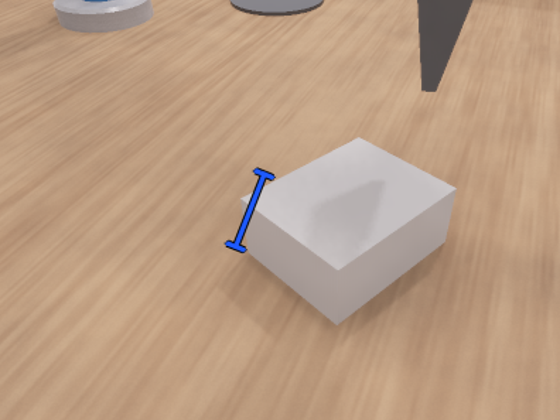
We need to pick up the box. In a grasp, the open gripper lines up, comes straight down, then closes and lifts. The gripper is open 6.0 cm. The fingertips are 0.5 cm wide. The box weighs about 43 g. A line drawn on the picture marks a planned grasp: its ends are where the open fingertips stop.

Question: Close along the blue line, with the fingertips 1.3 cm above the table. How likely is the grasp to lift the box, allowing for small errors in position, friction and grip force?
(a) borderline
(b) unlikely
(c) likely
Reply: b
